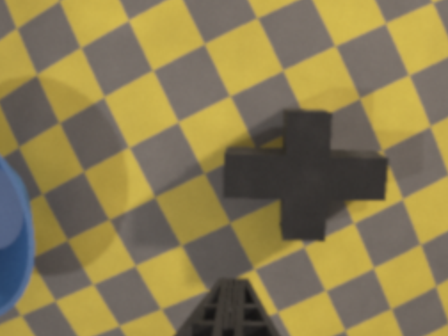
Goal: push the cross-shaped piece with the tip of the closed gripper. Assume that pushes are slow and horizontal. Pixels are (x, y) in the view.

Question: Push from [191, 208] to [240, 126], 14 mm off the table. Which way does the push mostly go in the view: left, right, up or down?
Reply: up

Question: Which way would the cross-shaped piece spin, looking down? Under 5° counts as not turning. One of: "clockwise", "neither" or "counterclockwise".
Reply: clockwise
